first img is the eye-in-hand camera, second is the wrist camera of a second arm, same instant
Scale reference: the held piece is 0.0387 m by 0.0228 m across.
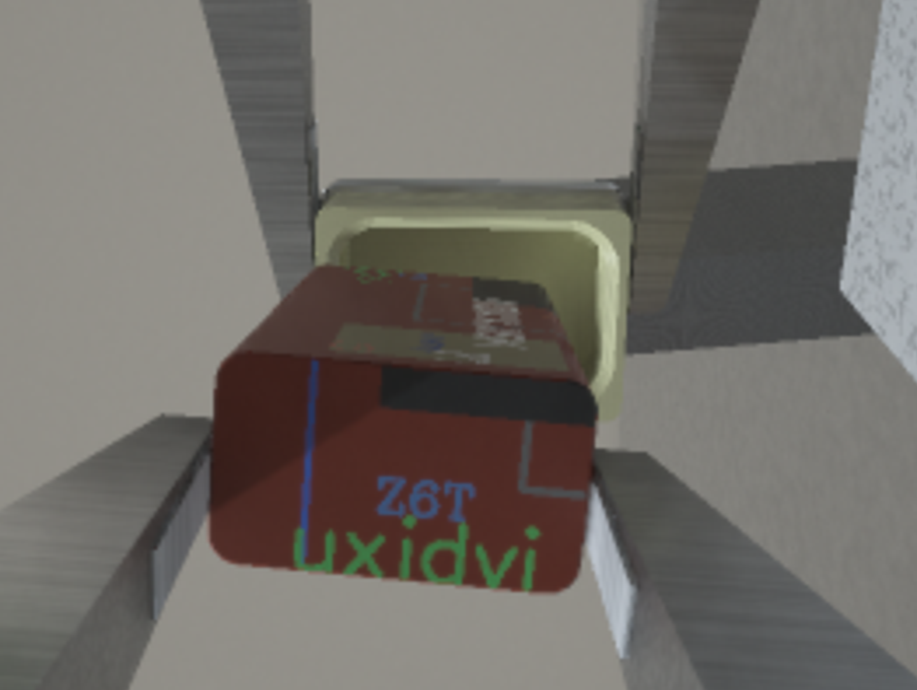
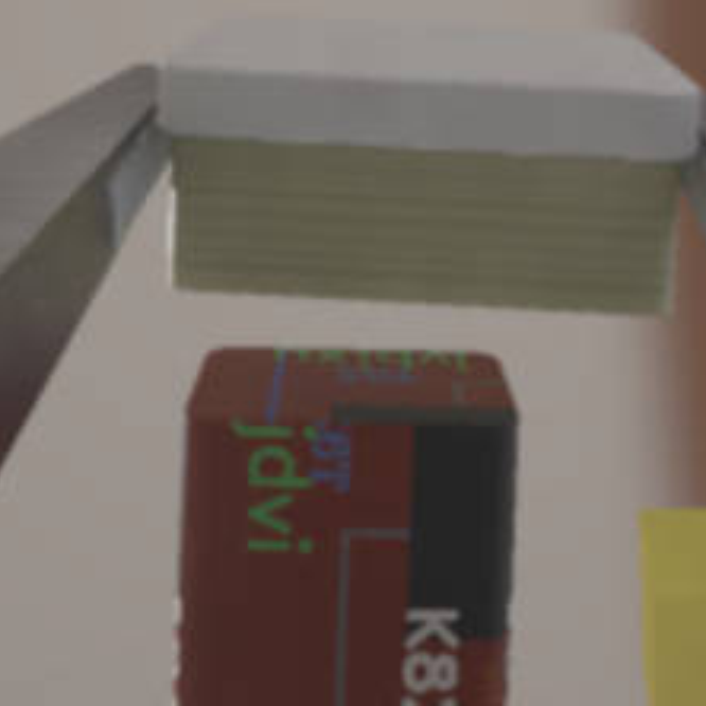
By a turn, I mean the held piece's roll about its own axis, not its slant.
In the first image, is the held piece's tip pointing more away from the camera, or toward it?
away
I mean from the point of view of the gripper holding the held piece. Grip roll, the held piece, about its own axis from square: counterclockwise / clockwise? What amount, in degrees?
0°
